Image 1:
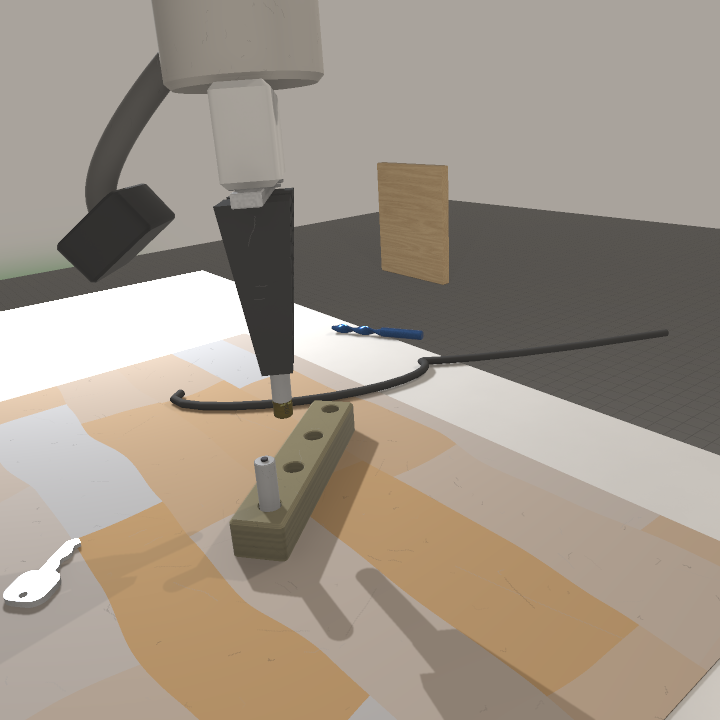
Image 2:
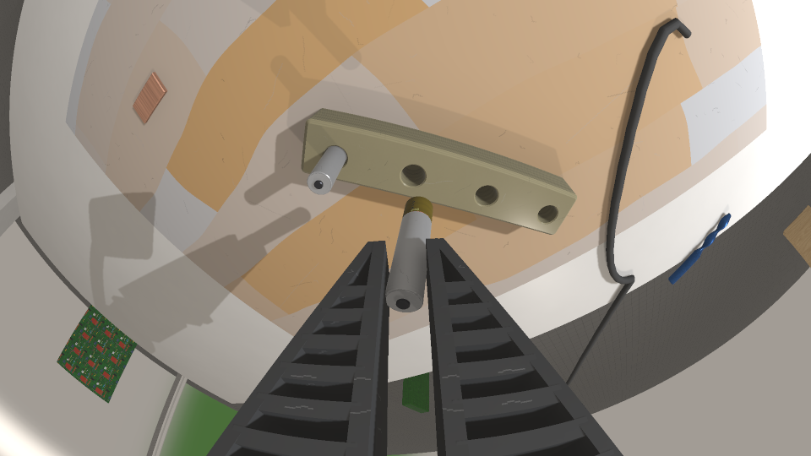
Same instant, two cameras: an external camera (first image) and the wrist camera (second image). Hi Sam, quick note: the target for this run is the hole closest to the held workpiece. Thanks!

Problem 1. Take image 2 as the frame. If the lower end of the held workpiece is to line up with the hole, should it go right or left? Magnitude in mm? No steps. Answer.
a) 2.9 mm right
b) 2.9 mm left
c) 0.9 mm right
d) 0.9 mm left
b
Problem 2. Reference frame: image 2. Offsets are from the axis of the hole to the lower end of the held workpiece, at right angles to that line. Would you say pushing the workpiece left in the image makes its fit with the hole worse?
No
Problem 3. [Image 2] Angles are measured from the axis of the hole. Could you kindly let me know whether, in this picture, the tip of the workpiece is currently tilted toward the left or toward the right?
The tip is tilted toward the right.
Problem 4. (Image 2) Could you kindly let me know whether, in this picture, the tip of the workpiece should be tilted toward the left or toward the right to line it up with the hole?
The tip should be tilted toward the left.
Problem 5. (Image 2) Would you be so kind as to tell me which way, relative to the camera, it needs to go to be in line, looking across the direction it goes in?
Away from the camera
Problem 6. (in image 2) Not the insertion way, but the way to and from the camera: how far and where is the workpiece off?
2.9 mm too close to the camera
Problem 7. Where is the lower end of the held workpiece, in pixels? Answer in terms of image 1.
x=283, y=414
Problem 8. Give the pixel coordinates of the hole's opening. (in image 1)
x=293, y=466
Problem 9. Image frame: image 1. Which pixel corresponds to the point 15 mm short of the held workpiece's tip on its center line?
x=281, y=390
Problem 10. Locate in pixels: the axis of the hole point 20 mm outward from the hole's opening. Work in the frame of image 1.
x=290, y=434
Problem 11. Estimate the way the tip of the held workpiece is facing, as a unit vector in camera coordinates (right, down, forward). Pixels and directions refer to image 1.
[0.03, 0.90, 0.44]
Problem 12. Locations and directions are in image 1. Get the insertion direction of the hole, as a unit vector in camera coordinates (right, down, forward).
[0.06, 0.93, 0.36]
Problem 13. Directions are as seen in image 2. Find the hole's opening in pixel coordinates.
x=413, y=176
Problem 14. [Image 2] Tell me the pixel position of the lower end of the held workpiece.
x=419, y=207
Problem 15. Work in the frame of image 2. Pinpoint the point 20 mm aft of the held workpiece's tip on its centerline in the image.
x=413, y=242
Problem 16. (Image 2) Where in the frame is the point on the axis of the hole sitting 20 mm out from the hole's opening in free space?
x=412, y=198
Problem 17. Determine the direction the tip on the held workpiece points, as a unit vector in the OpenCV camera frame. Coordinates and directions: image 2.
[0.13, -0.63, 0.77]
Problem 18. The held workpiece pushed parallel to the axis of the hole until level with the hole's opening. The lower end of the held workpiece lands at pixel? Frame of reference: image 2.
x=419, y=170
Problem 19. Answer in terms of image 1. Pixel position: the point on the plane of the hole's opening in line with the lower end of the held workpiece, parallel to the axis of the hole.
x=289, y=464
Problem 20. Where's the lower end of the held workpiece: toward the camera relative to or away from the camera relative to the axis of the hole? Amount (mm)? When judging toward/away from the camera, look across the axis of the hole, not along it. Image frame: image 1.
Away, 3.2 mm
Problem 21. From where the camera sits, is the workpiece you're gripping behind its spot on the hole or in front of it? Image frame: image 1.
Behind
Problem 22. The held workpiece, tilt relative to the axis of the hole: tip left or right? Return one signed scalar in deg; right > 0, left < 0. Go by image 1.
-1
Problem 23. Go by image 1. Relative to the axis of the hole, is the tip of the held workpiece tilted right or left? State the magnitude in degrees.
Left, 1°
